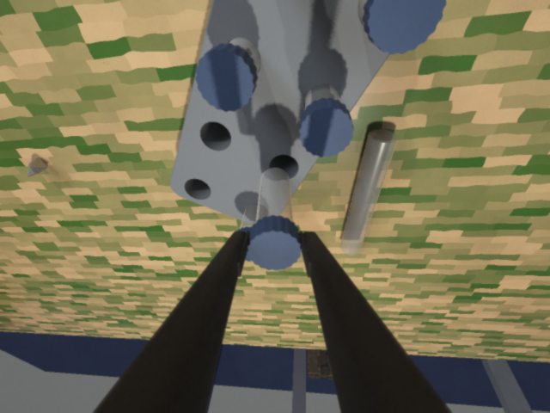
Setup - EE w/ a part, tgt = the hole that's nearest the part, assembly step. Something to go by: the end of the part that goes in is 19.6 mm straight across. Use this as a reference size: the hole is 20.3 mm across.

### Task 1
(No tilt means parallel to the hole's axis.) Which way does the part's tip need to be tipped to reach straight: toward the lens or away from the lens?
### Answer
Toward the lens, by 8°.
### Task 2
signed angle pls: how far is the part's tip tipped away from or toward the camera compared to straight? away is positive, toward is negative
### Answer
+8°
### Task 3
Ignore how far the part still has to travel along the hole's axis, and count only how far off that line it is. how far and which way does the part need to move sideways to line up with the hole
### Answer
4.9 mm right
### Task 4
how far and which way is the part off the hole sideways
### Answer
4.9 mm left
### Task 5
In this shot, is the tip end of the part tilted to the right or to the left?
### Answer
It's tilted to the left.
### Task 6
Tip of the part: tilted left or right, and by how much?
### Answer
Left by 4°
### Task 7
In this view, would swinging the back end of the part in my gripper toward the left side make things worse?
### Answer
No
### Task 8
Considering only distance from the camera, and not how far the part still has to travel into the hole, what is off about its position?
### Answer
It is too far from the camera
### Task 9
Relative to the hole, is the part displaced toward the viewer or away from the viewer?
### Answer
Away from the viewer
